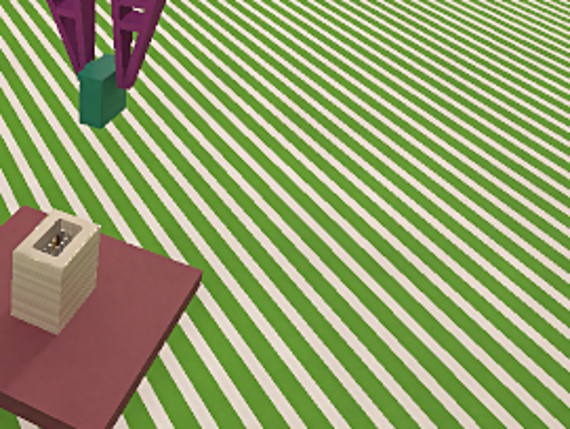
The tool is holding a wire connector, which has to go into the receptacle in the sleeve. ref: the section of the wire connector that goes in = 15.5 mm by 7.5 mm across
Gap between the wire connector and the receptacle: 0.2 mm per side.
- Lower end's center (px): [102, 115]
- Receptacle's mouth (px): [58, 236]
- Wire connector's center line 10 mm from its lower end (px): [103, 84]
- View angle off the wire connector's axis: 62°
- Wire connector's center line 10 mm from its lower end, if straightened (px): [105, 84]
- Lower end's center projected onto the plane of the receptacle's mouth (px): [95, 201]
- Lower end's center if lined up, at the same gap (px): [63, 147]
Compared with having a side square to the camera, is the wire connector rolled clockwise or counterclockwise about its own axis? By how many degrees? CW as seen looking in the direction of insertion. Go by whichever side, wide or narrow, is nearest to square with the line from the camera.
Clockwise, 27°
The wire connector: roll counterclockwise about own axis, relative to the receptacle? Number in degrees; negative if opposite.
-2
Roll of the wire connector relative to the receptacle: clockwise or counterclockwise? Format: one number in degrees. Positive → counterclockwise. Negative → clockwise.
-2
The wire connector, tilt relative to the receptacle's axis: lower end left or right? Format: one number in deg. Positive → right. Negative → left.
2
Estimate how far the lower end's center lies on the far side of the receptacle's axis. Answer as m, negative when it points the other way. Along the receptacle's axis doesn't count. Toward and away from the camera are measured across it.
0.0187
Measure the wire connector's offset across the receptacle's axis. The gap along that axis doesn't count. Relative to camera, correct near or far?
Near
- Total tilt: 3°
